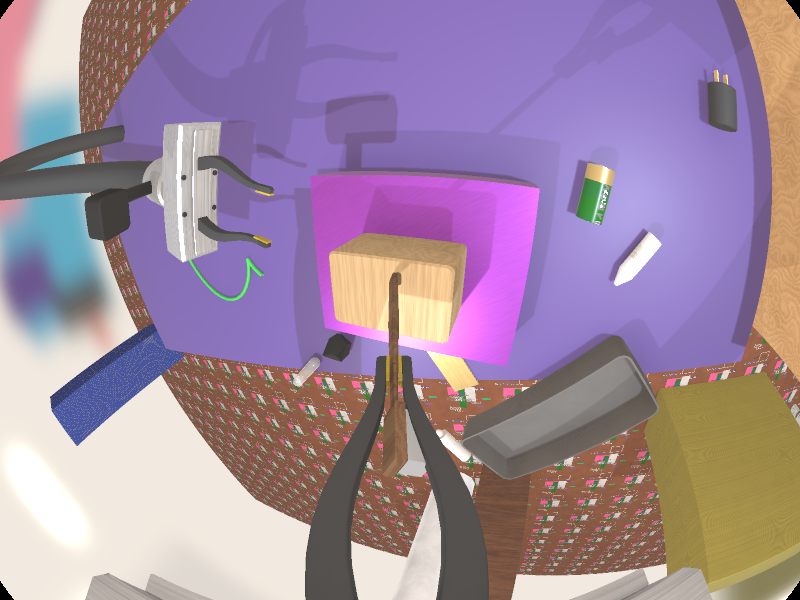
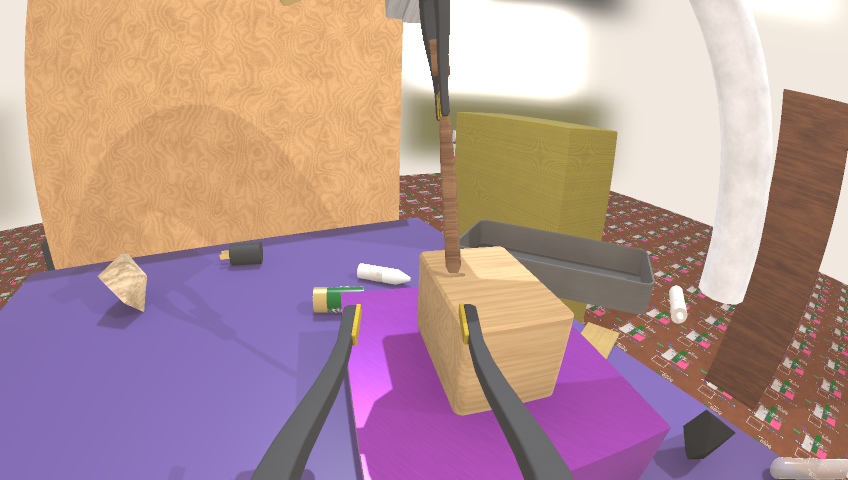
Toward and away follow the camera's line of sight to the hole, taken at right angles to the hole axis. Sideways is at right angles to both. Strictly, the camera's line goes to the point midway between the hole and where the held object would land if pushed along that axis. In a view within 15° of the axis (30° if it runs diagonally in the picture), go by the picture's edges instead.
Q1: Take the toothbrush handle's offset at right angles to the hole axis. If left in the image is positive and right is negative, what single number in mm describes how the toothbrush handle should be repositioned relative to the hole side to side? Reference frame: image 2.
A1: -2.0 mm

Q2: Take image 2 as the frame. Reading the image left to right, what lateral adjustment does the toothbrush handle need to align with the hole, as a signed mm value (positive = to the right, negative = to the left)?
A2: +2.0 mm

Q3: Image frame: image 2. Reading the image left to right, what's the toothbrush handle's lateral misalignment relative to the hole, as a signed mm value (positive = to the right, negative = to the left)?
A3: -2.0 mm

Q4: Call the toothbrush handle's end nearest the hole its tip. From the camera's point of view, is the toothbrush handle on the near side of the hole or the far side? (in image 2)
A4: The near side.

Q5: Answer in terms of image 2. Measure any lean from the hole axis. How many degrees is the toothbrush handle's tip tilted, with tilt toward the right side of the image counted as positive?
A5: 7°

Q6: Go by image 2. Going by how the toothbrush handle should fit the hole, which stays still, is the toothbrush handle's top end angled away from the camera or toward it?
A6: The top end is angled 20 degrees away from the camera.

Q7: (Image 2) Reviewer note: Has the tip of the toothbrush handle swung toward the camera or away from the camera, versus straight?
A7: The tip has swung 20° toward the camera.

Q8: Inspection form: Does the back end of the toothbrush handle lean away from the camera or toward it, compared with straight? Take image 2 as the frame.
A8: The back end leans 20° away from the camera.
